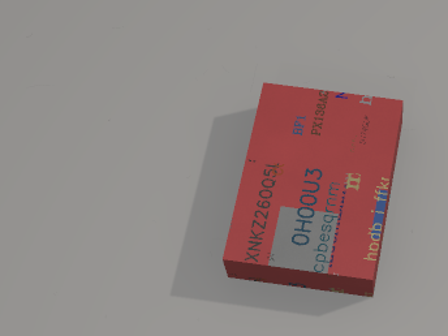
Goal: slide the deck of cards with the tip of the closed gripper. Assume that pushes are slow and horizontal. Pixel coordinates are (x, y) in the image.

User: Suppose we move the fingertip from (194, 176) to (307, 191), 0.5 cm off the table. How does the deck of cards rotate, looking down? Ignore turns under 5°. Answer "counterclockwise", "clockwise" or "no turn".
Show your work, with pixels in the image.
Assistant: In the image, it goes mostly right.
The center of mass is at (316, 187). Projected to the push's height, it's at (317, 192).
The push's line passes through the center of mass.
Pushing right, through the center of mass, slides it with almost no turn.
Answer: no turn
